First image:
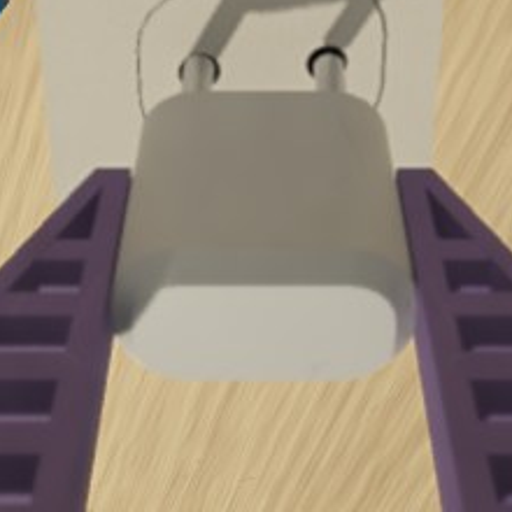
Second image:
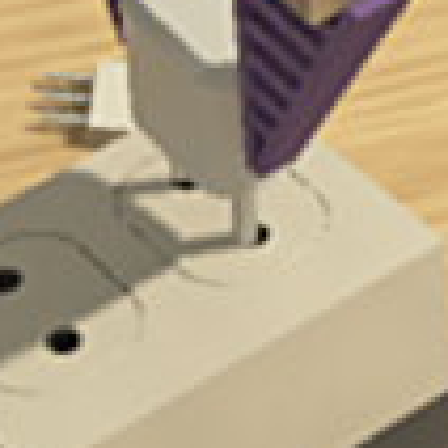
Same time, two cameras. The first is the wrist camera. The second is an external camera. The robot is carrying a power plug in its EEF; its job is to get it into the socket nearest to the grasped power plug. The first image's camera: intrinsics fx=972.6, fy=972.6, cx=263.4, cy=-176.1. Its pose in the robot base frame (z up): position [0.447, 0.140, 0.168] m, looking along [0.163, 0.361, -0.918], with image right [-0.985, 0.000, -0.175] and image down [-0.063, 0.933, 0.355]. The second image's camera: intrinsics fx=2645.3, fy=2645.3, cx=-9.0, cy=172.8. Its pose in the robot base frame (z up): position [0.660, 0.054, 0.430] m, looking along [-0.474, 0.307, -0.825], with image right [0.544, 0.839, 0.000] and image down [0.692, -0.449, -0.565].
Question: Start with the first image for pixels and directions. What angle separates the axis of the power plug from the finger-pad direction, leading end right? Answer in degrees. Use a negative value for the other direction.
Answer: 0

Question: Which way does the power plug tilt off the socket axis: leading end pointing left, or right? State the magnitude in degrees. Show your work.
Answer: Leading end at (263, 65)
30 mm back along its center line: (263, 216)
If it were straight, that would be at (293, 215)
The difference has a component of 29.4 px left
At about 8.51 px/mm, that's 29.4 / 8.51 = 3.5 mm
Its tail end leans asin(3.5 / 30) = 7° that way, so its leading end points right
Final answer: 7° right

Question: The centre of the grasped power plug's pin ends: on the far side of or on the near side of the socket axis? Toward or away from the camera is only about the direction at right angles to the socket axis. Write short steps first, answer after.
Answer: The first image: leading end at (263, 65), socket at (263, 67)
The second image: leading end at (213, 204), socket at (220, 206)
Let g be the gap along the axis, d the offset away from the first image's camera, and s the offset to the right in the first image
s ≈ 0.1 mm
In the first image it looks -0.3 mm out along the axis: 0.58 g + 0.81 d = -0.3
In the second image it looks -1.1 mm across the axis (right is positive): 0.77 d - 0.64 s = -1.1
Solving: g = 1.4 mm, d = -1.3 mm
Final answer: Near side
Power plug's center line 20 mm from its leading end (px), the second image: (209, 124)
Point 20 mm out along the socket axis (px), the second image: (208, 119)
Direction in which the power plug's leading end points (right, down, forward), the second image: [0.09, 0.68, 0.73]
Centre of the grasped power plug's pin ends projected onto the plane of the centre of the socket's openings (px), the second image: (213, 210)
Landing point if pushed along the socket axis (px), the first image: (262, 59)

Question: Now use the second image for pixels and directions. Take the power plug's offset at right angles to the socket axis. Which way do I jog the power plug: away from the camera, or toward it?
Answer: away

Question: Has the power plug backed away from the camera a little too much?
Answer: No
